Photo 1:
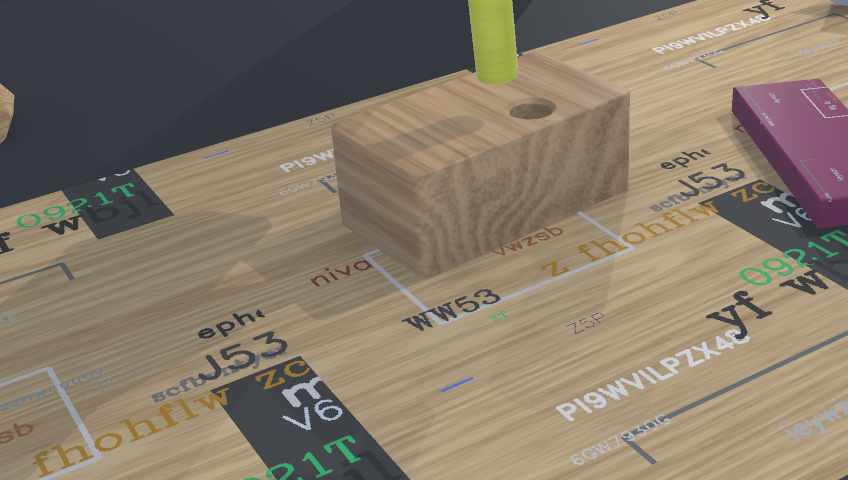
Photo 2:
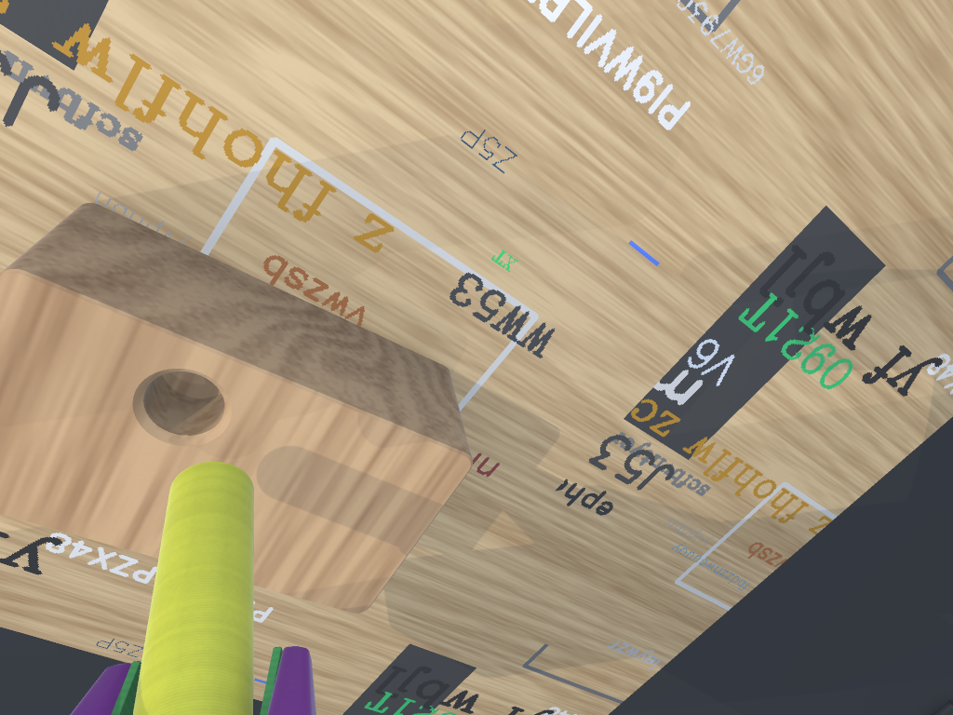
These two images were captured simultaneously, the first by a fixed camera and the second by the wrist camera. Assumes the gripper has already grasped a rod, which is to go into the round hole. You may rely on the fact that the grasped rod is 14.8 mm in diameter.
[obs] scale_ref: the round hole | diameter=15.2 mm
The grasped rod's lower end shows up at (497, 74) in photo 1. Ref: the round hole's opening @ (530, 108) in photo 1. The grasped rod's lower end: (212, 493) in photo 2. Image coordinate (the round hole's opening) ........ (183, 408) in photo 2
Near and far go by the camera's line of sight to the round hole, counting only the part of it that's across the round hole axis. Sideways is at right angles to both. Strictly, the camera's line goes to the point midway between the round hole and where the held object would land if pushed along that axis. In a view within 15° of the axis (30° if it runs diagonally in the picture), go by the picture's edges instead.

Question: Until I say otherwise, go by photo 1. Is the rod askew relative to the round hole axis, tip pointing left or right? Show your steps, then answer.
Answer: Tip at (497, 74)
20 mm back along its center line: (492, 22)
If it were straight, that would be at (495, 19)
The difference has a component of 2.9 px left
At about 2.93 px/mm, that's 2.9 / 2.93 = 1.0 mm
Its rear end leans asin(1.0 / 20) = 3° that way, so its tip points right
Final answer: Right
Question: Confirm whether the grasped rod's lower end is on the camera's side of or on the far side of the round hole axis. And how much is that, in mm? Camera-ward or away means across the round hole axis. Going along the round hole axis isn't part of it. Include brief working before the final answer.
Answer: Photo 1: tip at (497, 74), round hole at (530, 108)
Photo 2: tip at (212, 493), round hole at (183, 408)
Let g be the gap along the axis, d the offset away from photo 1's camera, and s the offset to the right in photo 1
s ≈ -11.3 mm
In photo 1 it looks 12.4 mm out along the axis: 0.91 g + 0.42 d + 0.01 s = 12.4
In photo 2 it looks 10.1 mm across the axis (right is positive): -0.68 d - 0.73 s = 10.1
Solving: g = 15.0 mm, d = -2.7 mm
Final answer: Camera's side, 2.7 mm
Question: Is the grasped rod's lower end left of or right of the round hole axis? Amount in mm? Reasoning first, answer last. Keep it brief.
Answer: Tip at (497, 74), round hole at (530, 108)
Gap along the axis ≈ 15.0 mm
Pushed straight in, it lands at (499, 112)
Its miss has a component of 31.7 px left
Scale that way ≈ 2.81 px/mm
Offset = 31.7 / 2.81 = 11.3 mm
Final answer: Left, 11.3 mm
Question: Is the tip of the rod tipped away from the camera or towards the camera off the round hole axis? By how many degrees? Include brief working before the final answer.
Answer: If it were straight, the rod would be seen about 67° from end-on
It's seen about 61° from end-on
Its rear end leans 67 - 61 = 6° towards the camera, so its tip points away from the camera
Final answer: Away, 6 deg
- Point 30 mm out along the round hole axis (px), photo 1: (528, 29)
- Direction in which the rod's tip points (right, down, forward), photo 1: [0.12, 0.80, 0.59]
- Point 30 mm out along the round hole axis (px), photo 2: (143, 512)
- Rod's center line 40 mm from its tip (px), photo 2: (196, 683)
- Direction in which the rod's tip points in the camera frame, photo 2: [-0.27, -0.48, 0.83]
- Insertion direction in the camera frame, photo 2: [-0.16, -0.48, 0.86]
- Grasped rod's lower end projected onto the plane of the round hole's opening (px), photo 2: (225, 445)
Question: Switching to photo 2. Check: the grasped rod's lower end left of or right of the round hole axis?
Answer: Right
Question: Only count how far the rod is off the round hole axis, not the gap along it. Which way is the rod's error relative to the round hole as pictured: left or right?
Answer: Right
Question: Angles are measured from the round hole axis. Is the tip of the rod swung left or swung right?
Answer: It's swung left.
